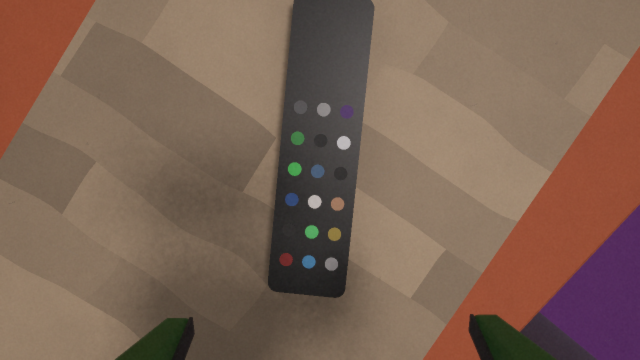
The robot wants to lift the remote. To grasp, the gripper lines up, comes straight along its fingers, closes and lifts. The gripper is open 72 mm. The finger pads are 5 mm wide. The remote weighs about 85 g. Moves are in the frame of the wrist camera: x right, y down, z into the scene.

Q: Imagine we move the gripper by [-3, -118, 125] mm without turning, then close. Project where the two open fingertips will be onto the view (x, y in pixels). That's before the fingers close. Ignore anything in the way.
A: [247, 18] and [392, 15]

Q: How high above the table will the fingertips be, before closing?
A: 23 mm

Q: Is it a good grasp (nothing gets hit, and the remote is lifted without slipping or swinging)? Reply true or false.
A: false
